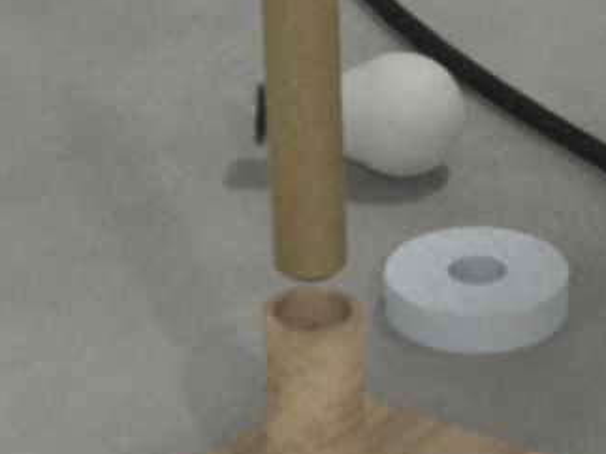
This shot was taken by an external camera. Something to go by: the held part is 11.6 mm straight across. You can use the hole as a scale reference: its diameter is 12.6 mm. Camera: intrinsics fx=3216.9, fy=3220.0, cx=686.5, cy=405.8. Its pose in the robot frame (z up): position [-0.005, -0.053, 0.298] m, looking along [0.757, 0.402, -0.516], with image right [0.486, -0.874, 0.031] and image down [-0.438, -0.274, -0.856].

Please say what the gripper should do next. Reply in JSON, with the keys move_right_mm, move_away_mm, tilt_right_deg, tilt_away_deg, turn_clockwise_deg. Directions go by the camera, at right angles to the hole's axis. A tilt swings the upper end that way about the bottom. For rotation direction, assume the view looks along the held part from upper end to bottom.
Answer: {"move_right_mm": 0.1, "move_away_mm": -0.1, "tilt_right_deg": 0, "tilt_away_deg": 0, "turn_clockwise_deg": 0}
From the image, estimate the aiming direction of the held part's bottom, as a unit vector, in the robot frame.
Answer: [0.00, -0.01, -1.00]
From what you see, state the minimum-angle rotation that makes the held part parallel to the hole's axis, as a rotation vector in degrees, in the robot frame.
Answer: [0, 0, 0]
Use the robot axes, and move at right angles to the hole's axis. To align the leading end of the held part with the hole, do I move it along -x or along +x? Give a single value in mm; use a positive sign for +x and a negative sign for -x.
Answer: 0
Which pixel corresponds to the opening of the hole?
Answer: (312, 310)
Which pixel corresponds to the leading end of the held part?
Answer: (310, 267)
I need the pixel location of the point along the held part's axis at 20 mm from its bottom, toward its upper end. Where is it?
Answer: (305, 152)
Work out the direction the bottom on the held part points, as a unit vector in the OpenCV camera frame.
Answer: [-0.03, 0.86, 0.51]
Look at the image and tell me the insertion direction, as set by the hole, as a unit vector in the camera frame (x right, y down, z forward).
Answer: [-0.03, 0.86, 0.52]
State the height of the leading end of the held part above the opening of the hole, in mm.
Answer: 8
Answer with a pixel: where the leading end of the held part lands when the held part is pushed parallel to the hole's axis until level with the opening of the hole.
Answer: (311, 310)
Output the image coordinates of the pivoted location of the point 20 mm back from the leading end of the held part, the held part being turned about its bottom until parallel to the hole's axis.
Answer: (306, 152)
